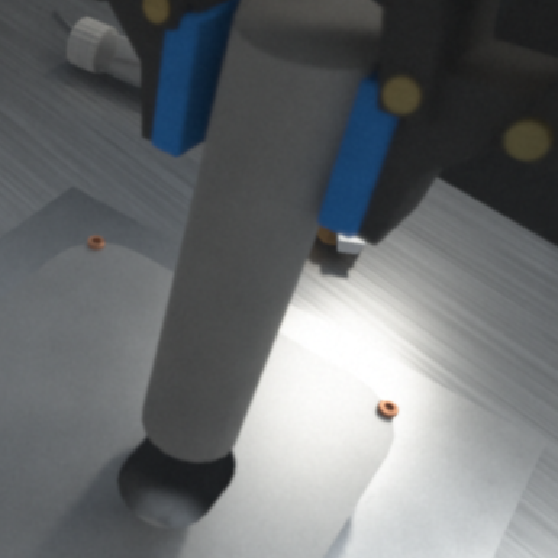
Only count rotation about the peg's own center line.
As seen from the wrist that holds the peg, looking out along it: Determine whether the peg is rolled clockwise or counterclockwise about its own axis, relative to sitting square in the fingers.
Counterclockwise
